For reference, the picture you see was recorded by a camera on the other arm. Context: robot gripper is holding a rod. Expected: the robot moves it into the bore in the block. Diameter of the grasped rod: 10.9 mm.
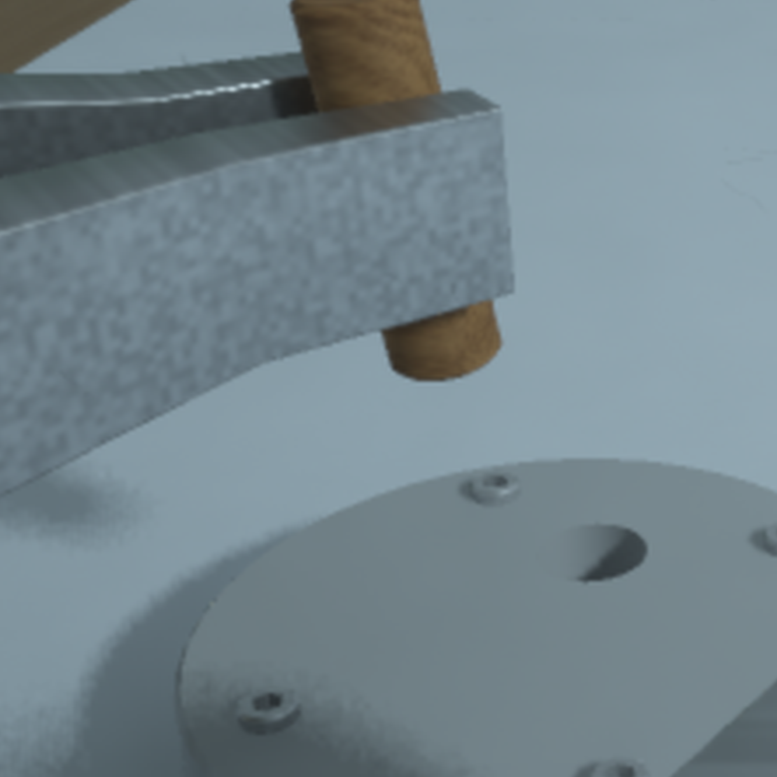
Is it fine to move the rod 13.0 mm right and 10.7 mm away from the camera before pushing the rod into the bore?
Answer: Not yet. Swing the rod's upper end 7 degrees right and 3 degrees away from the camera, pivoting on its tip. Then make that move, and push it straight in.
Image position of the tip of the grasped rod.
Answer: (447, 357)
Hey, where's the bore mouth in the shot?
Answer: (592, 552)
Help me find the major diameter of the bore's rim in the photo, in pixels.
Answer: 111
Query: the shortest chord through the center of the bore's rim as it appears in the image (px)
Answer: 57
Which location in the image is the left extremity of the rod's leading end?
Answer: (398, 366)
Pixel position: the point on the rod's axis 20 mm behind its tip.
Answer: (399, 171)
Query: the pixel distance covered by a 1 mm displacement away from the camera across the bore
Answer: 4.6
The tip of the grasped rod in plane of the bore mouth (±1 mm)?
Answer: no
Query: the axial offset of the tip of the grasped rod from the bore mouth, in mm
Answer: 30.8
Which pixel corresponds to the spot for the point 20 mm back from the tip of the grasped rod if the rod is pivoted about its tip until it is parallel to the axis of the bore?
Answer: (427, 165)
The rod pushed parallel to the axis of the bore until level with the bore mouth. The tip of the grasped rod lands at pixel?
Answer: (475, 617)
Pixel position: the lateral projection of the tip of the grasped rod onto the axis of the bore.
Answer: (575, 304)
